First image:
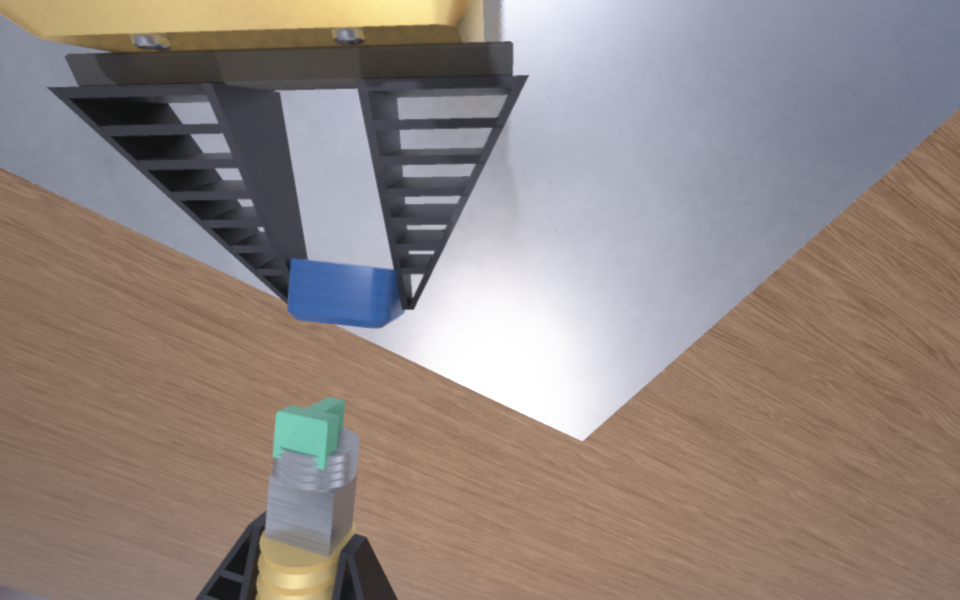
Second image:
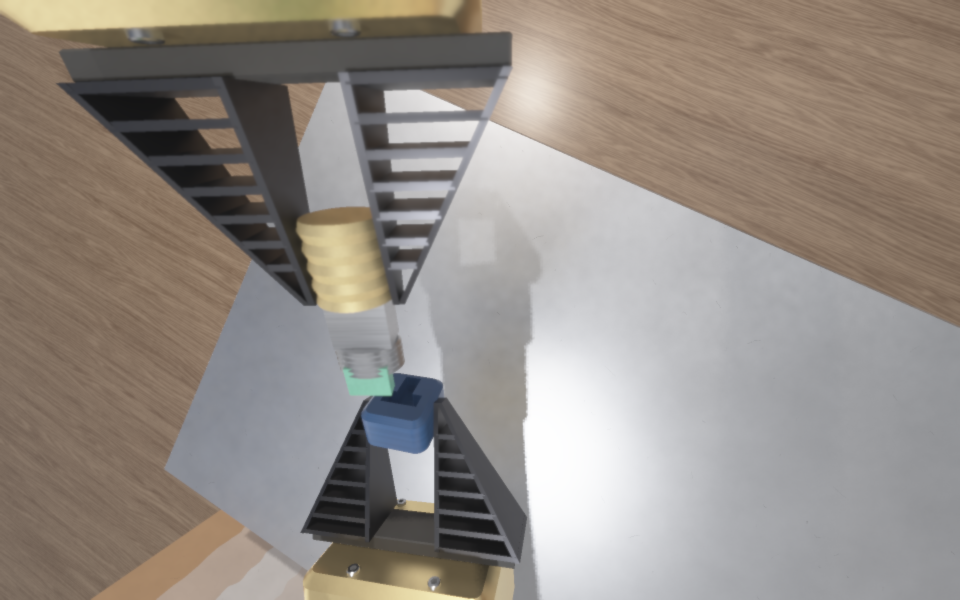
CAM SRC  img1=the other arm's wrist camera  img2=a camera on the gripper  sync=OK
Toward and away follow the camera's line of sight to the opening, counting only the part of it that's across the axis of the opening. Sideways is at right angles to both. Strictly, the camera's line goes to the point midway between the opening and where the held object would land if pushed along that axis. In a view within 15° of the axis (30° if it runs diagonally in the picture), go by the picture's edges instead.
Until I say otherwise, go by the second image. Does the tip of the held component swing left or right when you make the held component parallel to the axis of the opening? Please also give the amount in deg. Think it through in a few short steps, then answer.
Tip at (376, 381)
50 mm back along its center line: (347, 245)
If it were straight, that would be at (347, 245)
The difference has a component of 0.0 px right
At about 3.75 px/mm, that's 0.0 / 3.75 = 0.0 mm
Its back end leans asin(0.0 / 50) = 0° that way
Answer: 0 degrees
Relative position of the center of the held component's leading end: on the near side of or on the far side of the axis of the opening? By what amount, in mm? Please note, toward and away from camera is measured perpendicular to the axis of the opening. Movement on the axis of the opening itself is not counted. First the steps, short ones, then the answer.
The second image: tip at (376, 381), opening at (406, 390)
The first image: tip at (320, 406), opening at (355, 317)
Let g be the gap along the axis, d the offset away from the second image's camera, and s the offset to the right in the second image
s ≈ -10.0 mm
In the second image it looks 4.9 mm out along the axis: 0.75 g + 0.66 d + 0.03 s = 4.9
In the first image it looks 23.5 mm out along the axis: 0.99 g - 0.09 d - 0.12 s = 23.5
Solving: g = 21.1 mm, d = -16.1 mm
Answer: 16.1 mm to the near side
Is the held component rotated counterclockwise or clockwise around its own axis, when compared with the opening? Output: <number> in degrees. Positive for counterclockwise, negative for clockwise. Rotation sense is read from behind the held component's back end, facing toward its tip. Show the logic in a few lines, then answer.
Across its tip, its midline runs from (358, 382) to (395, 381)
Matched to the opening, that would run from (359, 379) to (394, 384)
So it's rolled about 13° counterclockwise
Answer: 13
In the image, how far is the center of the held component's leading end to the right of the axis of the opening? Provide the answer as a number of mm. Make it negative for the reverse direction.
-10.0
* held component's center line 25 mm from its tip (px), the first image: (312, 499)
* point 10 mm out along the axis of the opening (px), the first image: (352, 349)
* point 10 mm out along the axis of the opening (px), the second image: (403, 371)
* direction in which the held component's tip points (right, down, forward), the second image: [0.03, 0.88, 0.47]
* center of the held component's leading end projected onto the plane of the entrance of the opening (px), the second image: (386, 424)
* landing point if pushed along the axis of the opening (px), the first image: (327, 326)
